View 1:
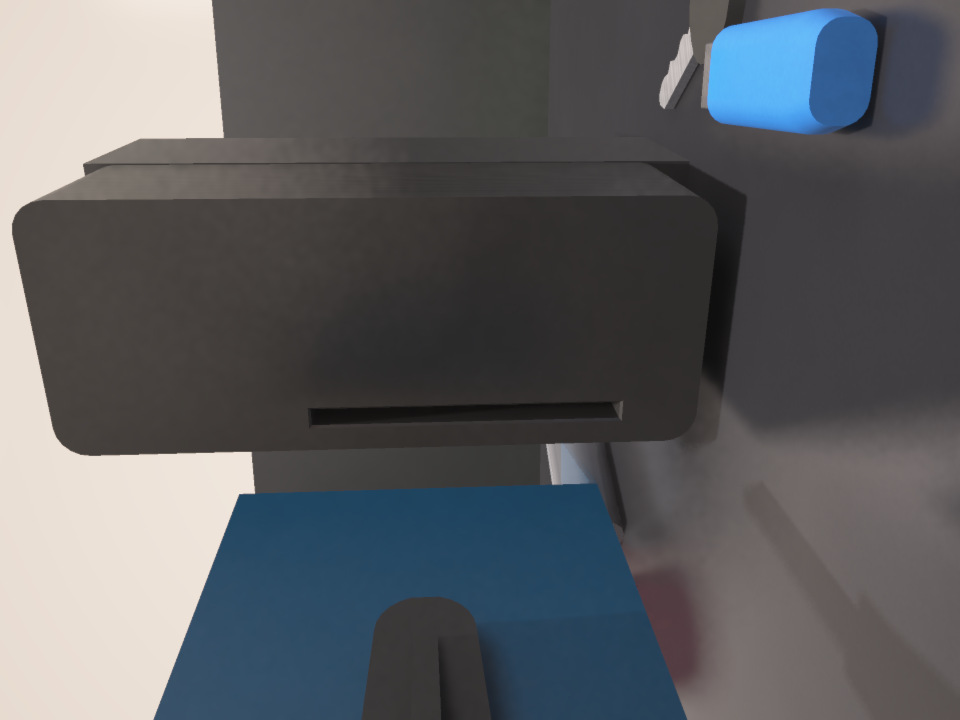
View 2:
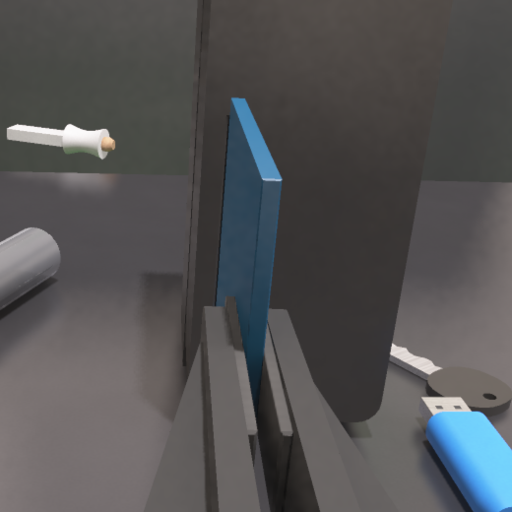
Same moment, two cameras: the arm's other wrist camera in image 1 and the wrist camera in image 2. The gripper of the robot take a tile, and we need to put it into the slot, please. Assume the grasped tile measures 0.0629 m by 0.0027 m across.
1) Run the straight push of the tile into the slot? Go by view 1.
Not yet. Move the tile 9.8 mm right and 1.9 mm to the near side. Then guide it straight in.
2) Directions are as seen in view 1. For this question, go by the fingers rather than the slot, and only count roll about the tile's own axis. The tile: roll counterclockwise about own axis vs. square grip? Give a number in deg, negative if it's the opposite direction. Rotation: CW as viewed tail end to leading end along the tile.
0
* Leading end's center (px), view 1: [420, 494]
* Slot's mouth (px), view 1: [467, 414]
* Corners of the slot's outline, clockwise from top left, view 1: [310, 410], [620, 402], [619, 418], [311, 426]
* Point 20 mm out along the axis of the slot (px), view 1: [473, 462]
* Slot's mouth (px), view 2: [226, 249]
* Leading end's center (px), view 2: [226, 250]
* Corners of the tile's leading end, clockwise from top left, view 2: [231, 98], [244, 98], [222, 380], [210, 380]
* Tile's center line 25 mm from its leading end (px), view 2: [235, 297]
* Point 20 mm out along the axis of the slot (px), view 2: [231, 280]
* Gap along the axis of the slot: 27.0 mm
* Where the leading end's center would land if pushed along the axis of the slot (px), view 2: [219, 211]
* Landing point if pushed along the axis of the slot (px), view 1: [420, 425]
